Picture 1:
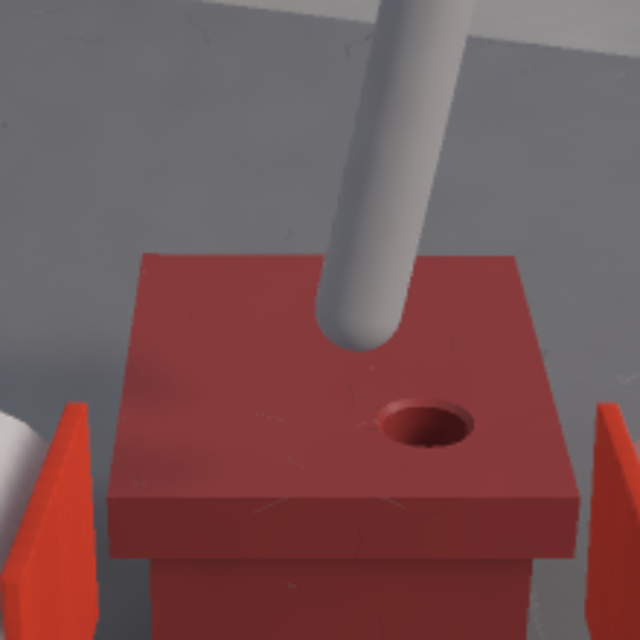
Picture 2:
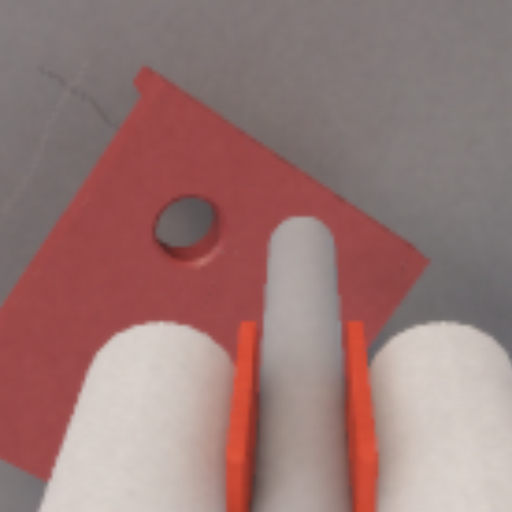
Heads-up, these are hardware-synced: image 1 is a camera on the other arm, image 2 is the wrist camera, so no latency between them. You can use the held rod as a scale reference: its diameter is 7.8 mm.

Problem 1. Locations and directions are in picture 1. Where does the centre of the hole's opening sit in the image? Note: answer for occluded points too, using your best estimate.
(425, 421)

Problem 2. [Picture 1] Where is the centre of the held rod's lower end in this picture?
(349, 347)

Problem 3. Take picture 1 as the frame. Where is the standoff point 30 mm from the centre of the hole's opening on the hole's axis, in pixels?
(440, 132)

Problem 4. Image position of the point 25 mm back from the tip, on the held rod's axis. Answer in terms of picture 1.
(410, 76)

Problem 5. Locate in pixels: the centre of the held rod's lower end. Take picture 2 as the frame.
(302, 239)

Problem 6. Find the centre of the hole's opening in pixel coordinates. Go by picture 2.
(190, 231)

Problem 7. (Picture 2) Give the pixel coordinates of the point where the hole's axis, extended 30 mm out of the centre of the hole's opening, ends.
(236, 314)

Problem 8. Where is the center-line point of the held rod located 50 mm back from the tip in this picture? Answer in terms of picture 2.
(302, 421)

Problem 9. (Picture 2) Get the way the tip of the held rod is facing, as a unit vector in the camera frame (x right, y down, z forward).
[0.00, -0.37, 0.93]

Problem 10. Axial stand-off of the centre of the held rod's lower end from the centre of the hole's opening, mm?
13 mm

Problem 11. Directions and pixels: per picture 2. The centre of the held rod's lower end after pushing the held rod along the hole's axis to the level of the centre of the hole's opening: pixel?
(278, 209)

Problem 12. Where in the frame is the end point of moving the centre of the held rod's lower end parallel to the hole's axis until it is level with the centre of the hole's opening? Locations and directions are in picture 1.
(346, 467)

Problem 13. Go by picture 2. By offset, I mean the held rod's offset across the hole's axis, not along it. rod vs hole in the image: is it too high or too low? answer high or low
high

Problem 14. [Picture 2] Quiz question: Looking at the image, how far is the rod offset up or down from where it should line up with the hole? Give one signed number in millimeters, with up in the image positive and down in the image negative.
+2 mm

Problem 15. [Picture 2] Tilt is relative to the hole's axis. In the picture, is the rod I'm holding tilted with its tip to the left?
No

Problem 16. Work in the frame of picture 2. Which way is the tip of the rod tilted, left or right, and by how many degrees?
Right, 13.9 degrees

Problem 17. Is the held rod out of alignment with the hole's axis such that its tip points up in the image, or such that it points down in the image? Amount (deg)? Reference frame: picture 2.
up, 0.4°

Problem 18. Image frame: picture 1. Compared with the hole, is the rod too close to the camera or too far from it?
Too close

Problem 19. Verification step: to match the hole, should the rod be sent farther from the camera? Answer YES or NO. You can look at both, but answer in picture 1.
YES

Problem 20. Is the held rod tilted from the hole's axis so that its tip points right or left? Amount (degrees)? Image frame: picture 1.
left, 10.2°

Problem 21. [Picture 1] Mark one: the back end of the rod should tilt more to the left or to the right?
left
